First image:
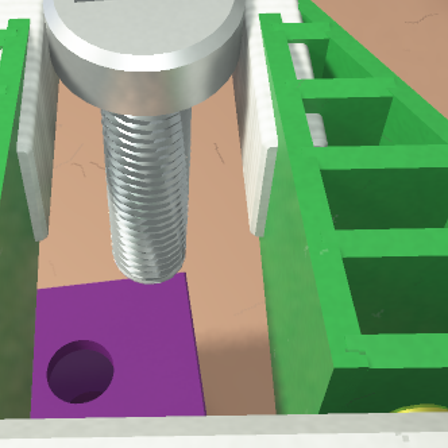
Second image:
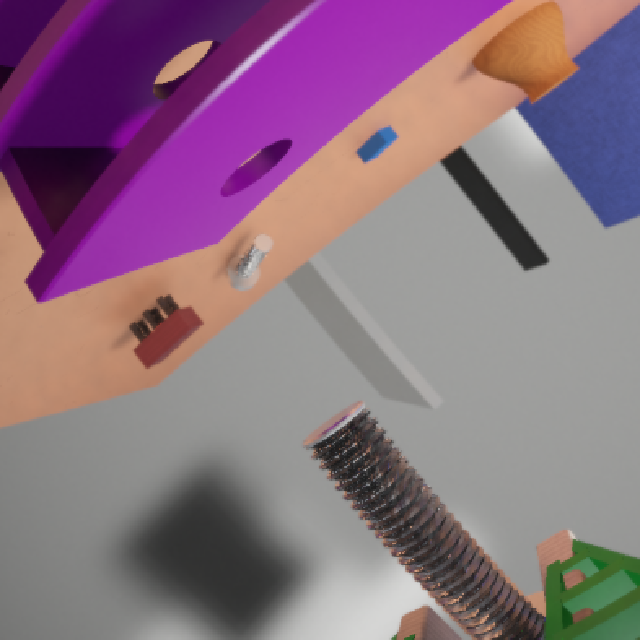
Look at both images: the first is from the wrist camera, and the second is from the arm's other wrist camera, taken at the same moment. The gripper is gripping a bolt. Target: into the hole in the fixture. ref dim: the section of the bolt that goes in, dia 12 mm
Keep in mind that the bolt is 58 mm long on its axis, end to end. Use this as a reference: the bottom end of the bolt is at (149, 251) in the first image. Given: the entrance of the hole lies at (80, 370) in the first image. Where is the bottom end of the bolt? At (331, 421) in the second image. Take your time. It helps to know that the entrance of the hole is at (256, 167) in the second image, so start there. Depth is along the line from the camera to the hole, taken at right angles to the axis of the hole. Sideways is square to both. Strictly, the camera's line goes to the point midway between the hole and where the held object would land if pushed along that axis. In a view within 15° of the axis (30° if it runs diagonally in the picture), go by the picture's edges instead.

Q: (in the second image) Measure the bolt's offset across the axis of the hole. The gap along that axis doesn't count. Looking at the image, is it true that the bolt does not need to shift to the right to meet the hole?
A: No
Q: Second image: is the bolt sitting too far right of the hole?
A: no
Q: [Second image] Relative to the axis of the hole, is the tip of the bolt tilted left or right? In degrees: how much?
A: 6° right
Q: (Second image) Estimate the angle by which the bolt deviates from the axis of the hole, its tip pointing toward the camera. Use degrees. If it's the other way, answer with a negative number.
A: -6
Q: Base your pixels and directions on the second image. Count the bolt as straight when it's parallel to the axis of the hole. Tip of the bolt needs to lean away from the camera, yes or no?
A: No
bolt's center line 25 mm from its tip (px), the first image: (147, 160)
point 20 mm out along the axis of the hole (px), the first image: (66, 308)
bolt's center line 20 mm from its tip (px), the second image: (412, 522)
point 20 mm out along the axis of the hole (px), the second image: (341, 279)
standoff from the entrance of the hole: 35.0 mm
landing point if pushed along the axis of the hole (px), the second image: (183, 236)
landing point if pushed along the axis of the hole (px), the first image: (163, 368)
